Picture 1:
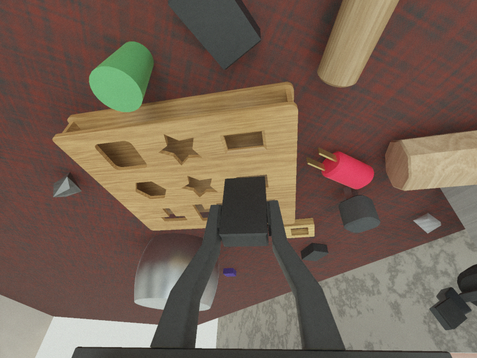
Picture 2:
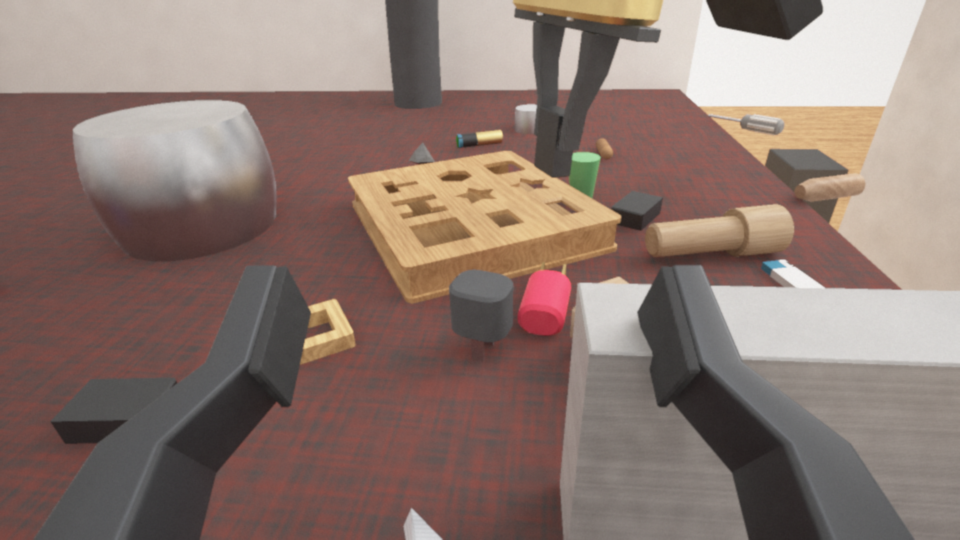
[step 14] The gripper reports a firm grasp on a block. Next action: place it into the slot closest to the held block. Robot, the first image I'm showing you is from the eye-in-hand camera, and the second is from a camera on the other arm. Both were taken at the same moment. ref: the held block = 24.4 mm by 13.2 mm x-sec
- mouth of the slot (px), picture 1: [243, 143]
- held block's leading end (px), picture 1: [245, 183]
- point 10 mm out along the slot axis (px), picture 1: [243, 154]
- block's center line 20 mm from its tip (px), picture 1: [245, 209]
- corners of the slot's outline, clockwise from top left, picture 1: [223, 137], [261, 132], [263, 148], [227, 152]
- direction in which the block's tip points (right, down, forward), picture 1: [0.05, -0.74, 0.67]
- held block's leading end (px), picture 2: [551, 171]
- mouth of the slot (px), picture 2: [562, 205]
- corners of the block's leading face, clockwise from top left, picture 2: [535, 167], [550, 166], [567, 176], [552, 178]
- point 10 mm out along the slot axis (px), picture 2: [563, 192]
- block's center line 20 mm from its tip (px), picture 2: [555, 141]
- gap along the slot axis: 25.9 mm
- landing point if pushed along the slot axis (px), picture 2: [549, 208]
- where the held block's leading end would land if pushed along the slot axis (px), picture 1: [246, 153]
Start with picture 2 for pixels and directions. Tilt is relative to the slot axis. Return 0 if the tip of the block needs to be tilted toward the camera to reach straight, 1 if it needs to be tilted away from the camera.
1
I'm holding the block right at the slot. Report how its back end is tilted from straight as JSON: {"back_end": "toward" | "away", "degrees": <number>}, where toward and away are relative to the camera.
{"back_end": "away", "degrees": 2}
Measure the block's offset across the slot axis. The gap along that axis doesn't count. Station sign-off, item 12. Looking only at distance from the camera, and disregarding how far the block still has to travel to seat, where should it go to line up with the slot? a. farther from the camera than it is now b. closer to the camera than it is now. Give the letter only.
a
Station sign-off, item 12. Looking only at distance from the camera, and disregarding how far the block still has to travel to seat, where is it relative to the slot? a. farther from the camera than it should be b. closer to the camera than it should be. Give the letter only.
b
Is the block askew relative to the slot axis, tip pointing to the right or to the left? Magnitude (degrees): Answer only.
4° left
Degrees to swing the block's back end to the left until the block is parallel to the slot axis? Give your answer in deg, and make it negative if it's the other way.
4
